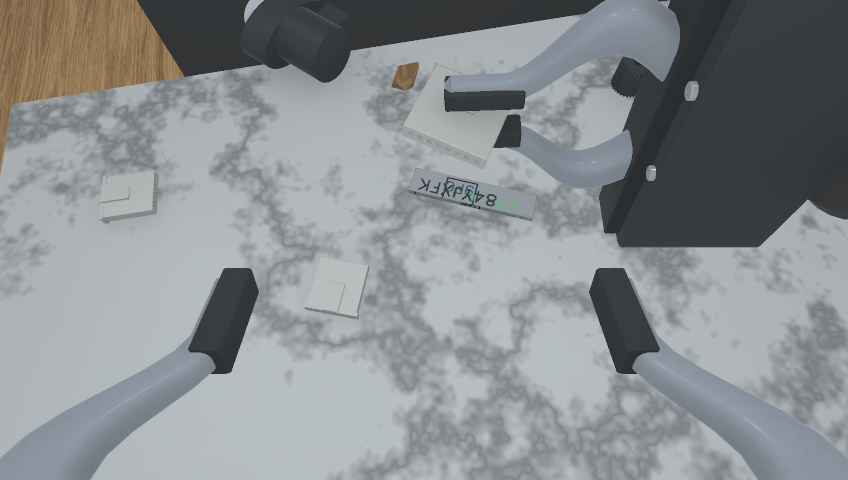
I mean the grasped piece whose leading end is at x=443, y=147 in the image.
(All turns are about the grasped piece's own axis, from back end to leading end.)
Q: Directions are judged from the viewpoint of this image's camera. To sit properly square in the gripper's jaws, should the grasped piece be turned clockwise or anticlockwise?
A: anticlockwise
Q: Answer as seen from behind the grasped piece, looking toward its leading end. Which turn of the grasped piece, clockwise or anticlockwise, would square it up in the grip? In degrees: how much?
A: 14° clockwise
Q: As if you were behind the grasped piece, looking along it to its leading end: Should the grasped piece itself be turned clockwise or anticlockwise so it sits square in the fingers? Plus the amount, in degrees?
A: 14° clockwise
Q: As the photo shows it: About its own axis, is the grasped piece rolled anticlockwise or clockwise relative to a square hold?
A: clockwise
